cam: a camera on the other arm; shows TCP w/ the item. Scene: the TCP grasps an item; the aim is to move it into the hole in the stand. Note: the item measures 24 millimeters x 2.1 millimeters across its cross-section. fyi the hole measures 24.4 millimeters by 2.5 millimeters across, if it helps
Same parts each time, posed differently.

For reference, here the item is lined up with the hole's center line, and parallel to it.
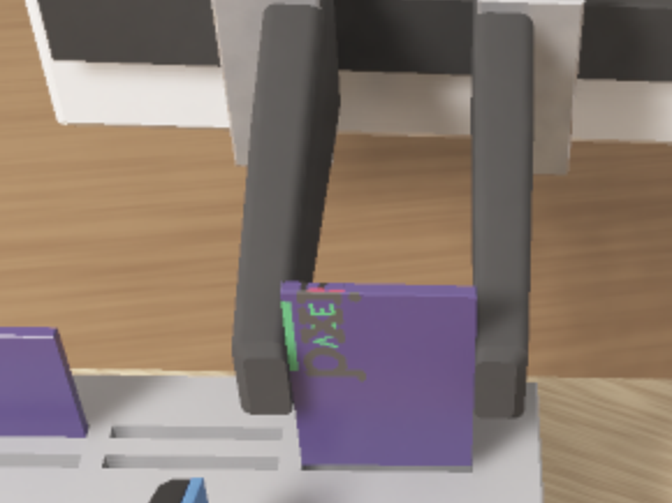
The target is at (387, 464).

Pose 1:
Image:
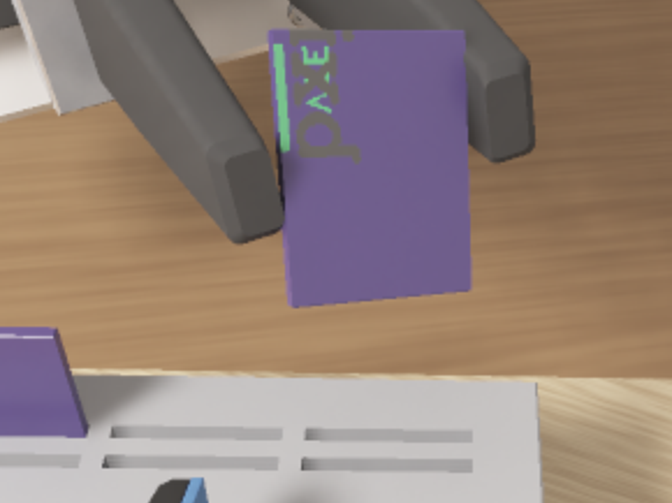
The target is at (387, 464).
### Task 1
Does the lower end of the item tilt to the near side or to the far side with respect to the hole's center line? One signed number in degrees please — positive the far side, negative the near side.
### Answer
-31
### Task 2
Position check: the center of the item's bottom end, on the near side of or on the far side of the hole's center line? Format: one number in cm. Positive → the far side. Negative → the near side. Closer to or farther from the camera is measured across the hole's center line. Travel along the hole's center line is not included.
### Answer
0.22
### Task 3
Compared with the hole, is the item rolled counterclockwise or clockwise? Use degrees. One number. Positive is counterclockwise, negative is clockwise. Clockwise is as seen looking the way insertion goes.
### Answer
25
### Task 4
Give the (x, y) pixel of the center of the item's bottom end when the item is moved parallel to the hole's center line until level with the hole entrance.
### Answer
(389, 453)
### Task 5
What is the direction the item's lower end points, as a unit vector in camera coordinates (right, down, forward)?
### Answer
[0.01, 0.95, 0.31]

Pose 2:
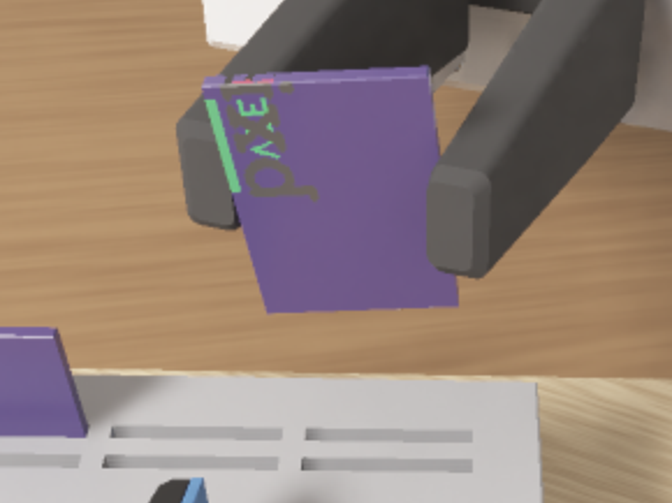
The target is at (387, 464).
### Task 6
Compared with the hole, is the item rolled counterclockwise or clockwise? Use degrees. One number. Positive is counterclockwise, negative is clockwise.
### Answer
-2
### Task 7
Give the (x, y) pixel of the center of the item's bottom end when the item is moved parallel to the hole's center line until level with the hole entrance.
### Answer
(372, 464)
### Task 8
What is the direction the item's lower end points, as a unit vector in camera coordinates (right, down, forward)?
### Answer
[0.05, 0.66, 0.75]

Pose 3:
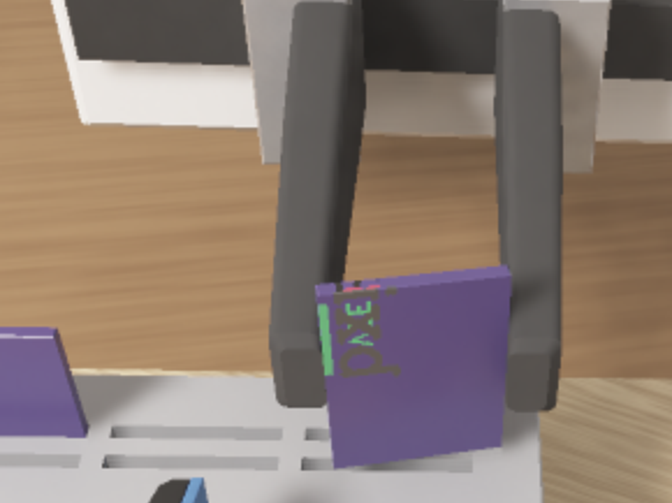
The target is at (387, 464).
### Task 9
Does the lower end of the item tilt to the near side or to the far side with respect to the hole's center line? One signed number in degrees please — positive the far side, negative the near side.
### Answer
0
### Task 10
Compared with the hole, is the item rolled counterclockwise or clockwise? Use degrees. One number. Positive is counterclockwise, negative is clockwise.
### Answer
11
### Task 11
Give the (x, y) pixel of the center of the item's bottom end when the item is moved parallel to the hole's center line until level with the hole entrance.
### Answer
(417, 464)
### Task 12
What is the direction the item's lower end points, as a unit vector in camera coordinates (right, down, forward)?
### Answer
[-0.06, 0.66, 0.75]

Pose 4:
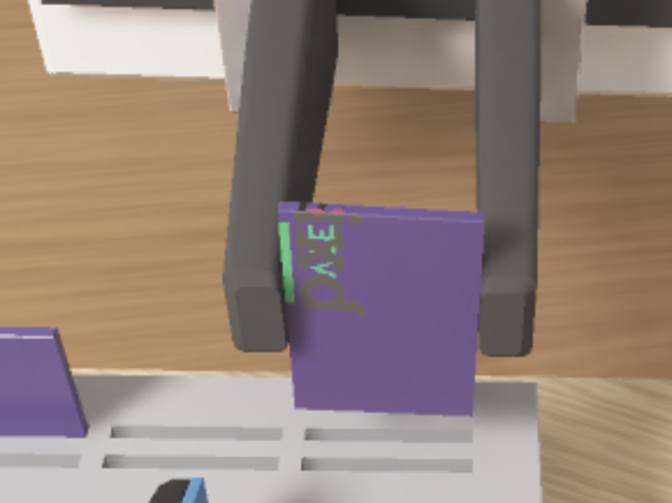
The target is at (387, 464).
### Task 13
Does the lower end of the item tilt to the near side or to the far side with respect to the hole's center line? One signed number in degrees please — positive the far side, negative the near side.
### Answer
-2
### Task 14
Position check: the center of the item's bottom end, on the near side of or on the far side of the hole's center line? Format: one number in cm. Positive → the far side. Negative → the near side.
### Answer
-0.02
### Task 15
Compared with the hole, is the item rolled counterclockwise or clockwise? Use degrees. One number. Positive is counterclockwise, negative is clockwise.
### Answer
-1
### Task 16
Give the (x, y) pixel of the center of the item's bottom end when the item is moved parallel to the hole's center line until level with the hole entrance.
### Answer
(387, 465)
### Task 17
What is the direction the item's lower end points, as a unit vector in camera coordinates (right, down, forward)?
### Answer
[-0.08, 0.69, 0.72]

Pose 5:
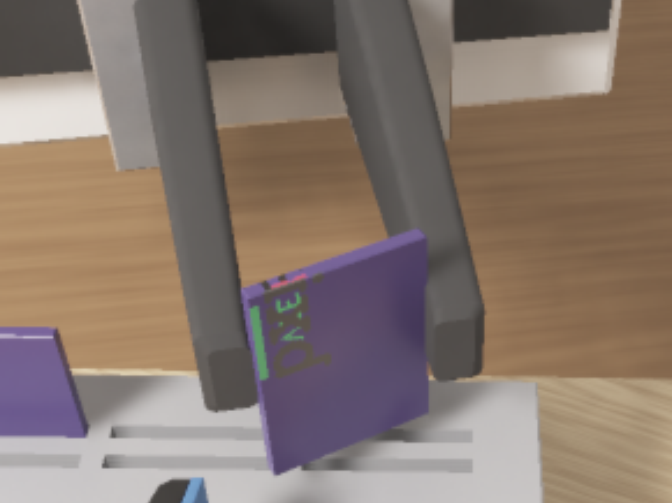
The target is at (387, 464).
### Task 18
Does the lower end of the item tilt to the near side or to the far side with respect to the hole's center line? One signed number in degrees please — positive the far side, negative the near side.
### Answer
0
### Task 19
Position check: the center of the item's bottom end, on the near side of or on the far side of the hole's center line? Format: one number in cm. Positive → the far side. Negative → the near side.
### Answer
0.09
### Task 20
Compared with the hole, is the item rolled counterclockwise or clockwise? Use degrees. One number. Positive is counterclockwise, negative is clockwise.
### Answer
31
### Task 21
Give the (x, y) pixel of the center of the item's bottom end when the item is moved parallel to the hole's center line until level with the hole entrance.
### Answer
(352, 462)
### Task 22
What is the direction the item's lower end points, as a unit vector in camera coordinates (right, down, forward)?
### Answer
[-0.06, 0.66, 0.75]
